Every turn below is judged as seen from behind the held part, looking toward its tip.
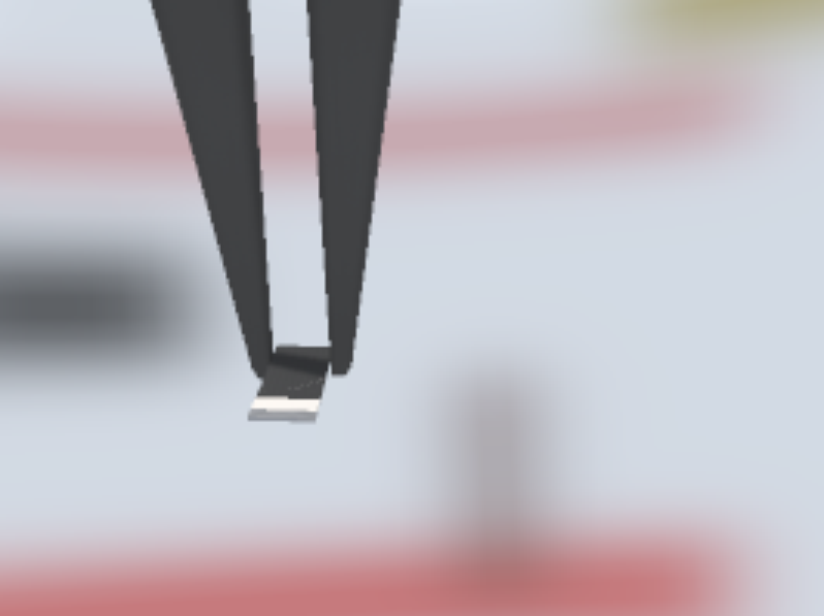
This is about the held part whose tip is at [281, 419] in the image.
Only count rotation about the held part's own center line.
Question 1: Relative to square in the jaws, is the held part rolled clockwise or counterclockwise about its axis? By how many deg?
5° counterclockwise
